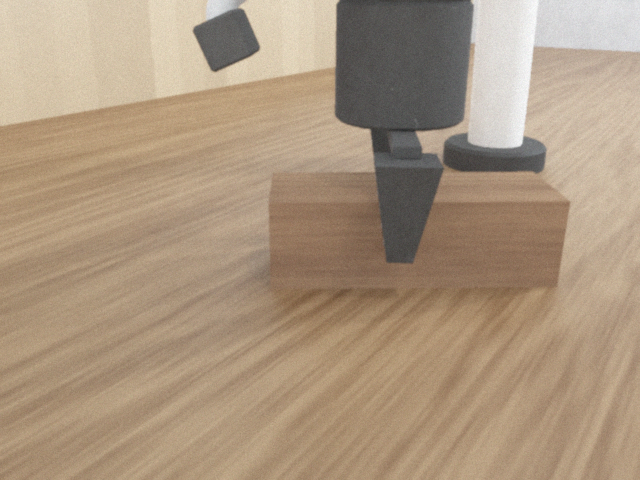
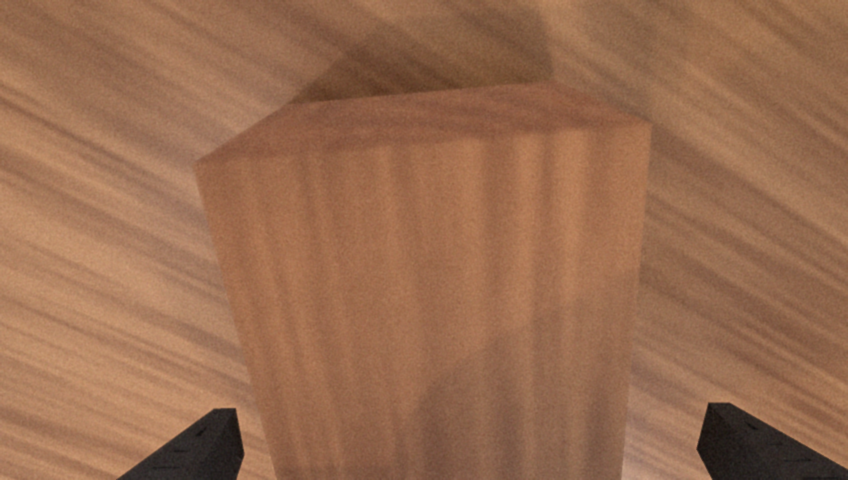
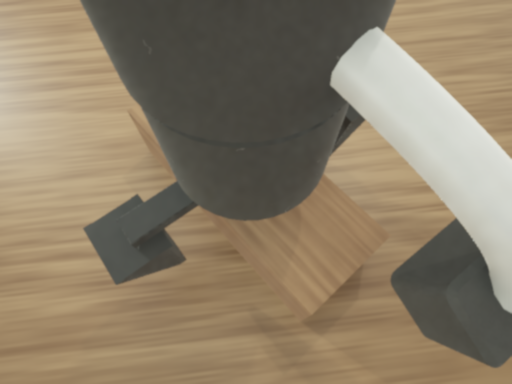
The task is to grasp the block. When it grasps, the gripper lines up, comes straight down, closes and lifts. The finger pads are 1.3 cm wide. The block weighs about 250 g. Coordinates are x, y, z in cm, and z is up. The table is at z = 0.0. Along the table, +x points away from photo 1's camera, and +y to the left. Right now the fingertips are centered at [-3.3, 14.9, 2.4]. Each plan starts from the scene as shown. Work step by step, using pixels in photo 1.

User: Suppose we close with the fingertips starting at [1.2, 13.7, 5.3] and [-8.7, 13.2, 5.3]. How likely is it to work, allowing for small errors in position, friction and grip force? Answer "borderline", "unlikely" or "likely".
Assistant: Open fingertips: [407, 155] and [445, 207]
Their height above the table: 5.3 cm
Way in: clear.
Between the pads: nothing. They close 0.4 cm short of it.
Answer: unlikely

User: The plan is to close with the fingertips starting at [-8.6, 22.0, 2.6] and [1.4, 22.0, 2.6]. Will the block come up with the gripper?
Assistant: Open fingertips: [259, 256] and [273, 195]
Their height above the table: 2.6 cm
Way in: clear.
The fingers overlap it by 2.2 cm from their tips.
Width at the pads: 5.5 cm
Once gripped, the pads press on it head-on.
Weight: about 250 g
Center of mass: [409, 227], 7.6 cm horizontally from the middle of where it's gripped
The pads can hold that.
Answer: Yes
